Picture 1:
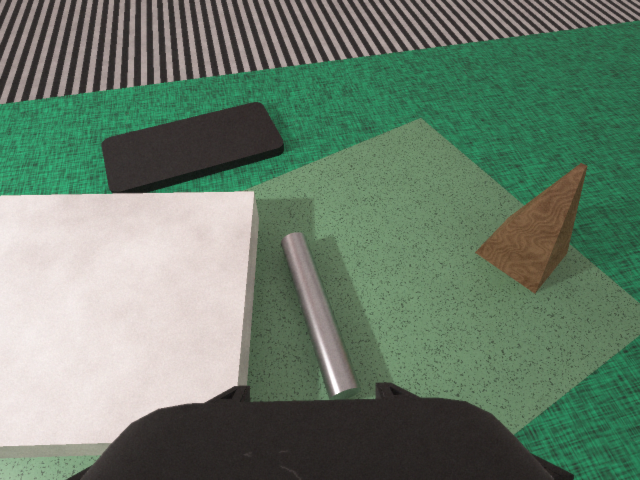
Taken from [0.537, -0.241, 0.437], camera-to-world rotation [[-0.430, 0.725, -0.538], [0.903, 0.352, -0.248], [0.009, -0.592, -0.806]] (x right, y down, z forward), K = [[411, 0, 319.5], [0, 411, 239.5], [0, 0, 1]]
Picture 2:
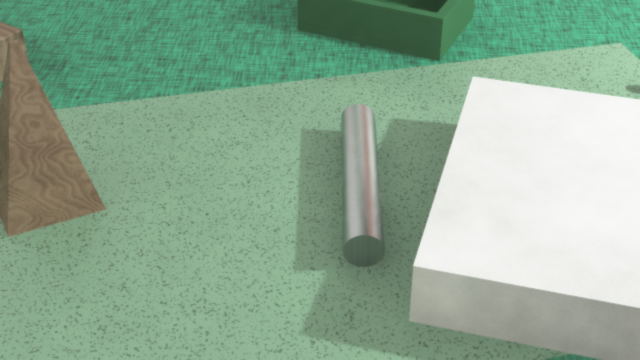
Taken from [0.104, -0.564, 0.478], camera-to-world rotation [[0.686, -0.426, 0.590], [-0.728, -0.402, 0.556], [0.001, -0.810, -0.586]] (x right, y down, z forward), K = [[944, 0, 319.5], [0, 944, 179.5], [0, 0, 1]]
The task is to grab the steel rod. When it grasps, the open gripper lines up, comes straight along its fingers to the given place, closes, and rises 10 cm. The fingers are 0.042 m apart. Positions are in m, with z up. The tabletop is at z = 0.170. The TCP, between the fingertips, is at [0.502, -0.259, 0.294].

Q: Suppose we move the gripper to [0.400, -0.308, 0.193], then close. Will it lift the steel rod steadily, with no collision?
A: No
